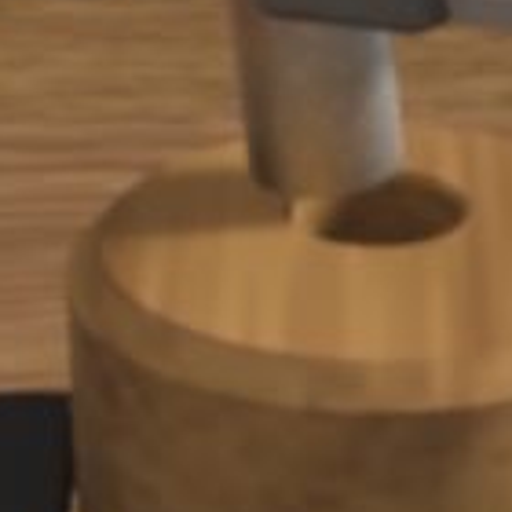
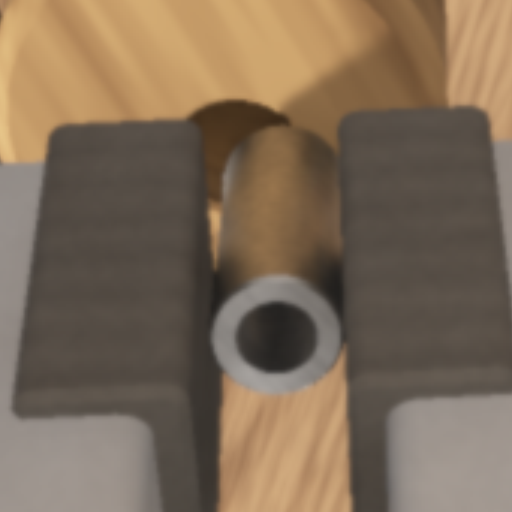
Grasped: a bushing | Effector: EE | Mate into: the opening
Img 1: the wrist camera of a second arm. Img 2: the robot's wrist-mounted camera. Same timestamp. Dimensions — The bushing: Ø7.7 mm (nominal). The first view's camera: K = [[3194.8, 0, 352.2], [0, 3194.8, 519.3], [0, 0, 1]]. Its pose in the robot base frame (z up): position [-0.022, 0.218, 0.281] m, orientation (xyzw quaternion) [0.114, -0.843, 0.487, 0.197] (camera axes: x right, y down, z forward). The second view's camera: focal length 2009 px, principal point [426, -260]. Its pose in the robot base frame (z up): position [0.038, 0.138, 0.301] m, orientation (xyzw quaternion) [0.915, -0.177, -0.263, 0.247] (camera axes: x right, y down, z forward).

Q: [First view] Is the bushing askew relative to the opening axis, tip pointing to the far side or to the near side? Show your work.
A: If it were straight, the bushing would be seen about 66° from end-on
It's seen about 61° from end-on
Its back end leans 66 - 61 = 5° to the near side, so its tip points to the far side
So: far side
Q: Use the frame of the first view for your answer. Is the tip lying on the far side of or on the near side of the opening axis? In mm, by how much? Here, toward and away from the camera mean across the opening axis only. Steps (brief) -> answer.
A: The first view: tip at [325, 160], opening at [377, 207]
The second view: tip at [284, 179], opening at [237, 157]
Let g be the gap along the axis, d the offset away from the first view's camera, and s the offset to the right in the first view
s ≈ -2.6 mm
In the first view it looks 2.3 mm out along the axis: 0.91 g + 0.41 d = 2.3
In the second view it looks 3.2 mm across the axis (right is positive): 0.59 d - 0.81 s = 3.2
Solving: g = 1.7 mm, d = 1.9 mm
So: far side, 1.9 mm
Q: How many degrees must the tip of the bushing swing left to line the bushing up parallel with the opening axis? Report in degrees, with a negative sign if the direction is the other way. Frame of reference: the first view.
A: +6
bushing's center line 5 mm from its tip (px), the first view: [315, 70]
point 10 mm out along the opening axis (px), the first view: [378, 16]
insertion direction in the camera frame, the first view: [0.00, 0.87, 0.50]
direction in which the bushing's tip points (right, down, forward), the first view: [0.10, 0.81, 0.58]
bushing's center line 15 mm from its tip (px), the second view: [278, 306]
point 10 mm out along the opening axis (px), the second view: [223, 254]
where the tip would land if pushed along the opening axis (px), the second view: [285, 163]
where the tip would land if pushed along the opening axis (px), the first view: [325, 191]
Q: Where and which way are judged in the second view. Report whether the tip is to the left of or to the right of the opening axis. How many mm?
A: right, 3.2 mm
